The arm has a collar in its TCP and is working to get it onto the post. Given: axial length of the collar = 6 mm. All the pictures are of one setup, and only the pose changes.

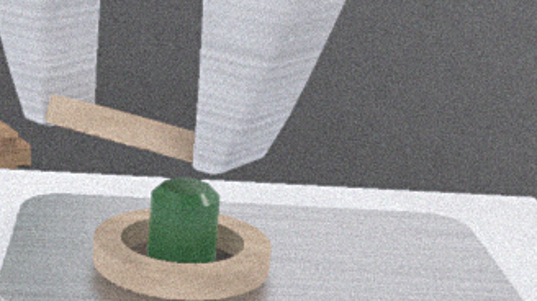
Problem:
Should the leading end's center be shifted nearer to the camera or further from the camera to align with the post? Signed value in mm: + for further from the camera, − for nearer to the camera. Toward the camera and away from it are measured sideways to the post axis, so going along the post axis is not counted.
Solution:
3.8

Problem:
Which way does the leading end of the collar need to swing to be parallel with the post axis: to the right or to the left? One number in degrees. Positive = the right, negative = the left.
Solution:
12

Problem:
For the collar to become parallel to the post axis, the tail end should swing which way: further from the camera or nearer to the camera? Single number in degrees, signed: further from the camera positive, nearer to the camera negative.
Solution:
-17
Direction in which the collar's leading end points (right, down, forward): [-0.26, 0.96, 0.06]

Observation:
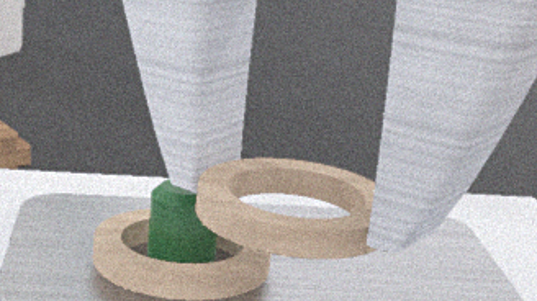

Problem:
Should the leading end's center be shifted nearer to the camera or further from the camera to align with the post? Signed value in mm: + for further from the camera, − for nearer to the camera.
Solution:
16.5

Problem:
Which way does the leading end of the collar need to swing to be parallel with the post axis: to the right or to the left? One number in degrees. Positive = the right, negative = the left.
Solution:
2

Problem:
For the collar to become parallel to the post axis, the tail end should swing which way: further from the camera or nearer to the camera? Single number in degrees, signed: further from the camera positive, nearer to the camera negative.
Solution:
1
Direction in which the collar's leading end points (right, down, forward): [-0.08, 0.92, 0.37]
